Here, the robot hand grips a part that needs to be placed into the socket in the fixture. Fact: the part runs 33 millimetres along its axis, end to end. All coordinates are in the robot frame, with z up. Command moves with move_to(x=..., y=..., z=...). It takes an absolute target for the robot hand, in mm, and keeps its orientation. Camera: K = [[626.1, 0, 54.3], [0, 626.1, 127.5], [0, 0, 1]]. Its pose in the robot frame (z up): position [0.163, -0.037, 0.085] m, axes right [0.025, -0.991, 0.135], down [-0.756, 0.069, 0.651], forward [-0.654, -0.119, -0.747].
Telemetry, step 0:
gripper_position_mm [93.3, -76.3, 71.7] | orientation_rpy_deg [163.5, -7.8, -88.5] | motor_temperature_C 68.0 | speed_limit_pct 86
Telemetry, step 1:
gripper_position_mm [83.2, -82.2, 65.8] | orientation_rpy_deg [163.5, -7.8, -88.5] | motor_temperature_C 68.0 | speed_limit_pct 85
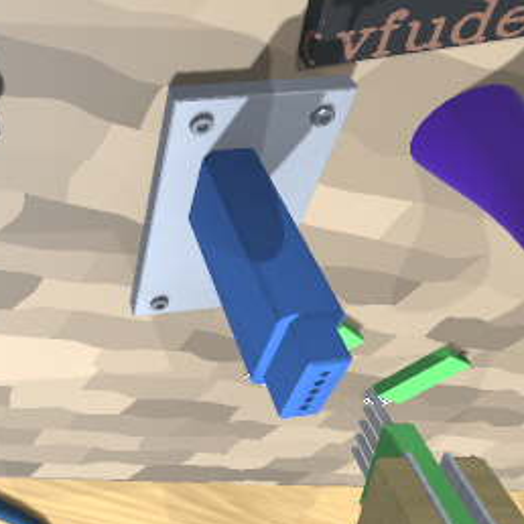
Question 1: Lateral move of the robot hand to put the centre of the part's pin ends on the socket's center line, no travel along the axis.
move_to(x=75.1, y=-82.0, z=65.8)
